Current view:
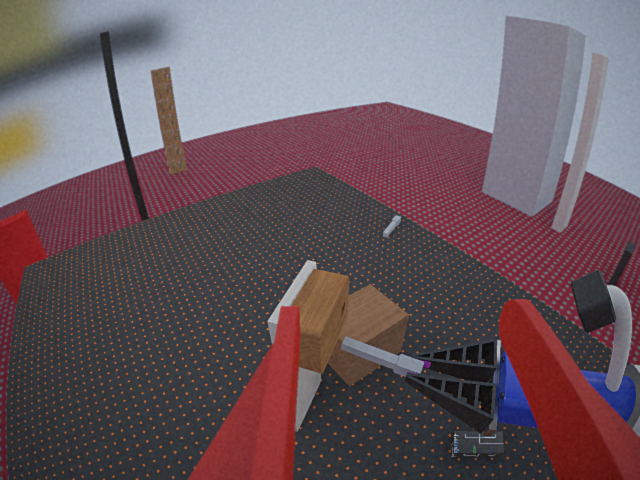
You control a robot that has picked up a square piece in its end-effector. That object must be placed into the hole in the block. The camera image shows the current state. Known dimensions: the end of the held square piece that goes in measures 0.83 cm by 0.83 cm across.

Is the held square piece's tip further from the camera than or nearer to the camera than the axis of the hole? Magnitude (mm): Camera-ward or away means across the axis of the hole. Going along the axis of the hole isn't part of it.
Hard to tell from this view: somewhere between 6 mm further and 23 mm further. I'd look again from closer, or from another side.
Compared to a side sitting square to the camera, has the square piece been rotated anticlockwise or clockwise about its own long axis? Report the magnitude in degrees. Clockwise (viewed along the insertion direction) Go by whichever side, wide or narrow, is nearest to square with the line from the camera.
Hard to tell from this view: probably between 53 degrees clockwise and 6 degrees clockwise. I'd look again from closer, or from another side.
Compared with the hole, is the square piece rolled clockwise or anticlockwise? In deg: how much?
Hard to tell from this view: somewhere between 25 degrees clockwise and 22 degrees anticlockwise. I'd look again from closer, or from another side.
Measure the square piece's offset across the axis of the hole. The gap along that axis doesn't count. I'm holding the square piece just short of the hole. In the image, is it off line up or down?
down
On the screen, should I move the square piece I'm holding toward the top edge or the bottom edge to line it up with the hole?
top
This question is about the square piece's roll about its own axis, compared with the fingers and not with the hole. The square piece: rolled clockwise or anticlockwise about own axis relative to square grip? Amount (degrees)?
Can't tell exactly from this view: probably between 19 degrees clockwise and 28 degrees anticlockwise. A closer look or another angle would help.
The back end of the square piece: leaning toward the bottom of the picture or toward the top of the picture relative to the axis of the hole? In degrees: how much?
Down, 7 degrees
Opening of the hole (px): [343, 309]
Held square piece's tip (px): [343, 342]
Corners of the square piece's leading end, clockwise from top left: [345, 336], [345, 342], [341, 349], [341, 343]
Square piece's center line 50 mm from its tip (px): [400, 364]
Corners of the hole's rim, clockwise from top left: [344, 301], [344, 309], [341, 317], [341, 309]
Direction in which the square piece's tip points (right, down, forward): [-0.89, -0.29, 0.34]
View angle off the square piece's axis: 79 degrees
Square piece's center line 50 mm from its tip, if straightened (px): [402, 356]
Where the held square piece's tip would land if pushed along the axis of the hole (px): [337, 341]
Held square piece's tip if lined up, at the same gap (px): [349, 310]
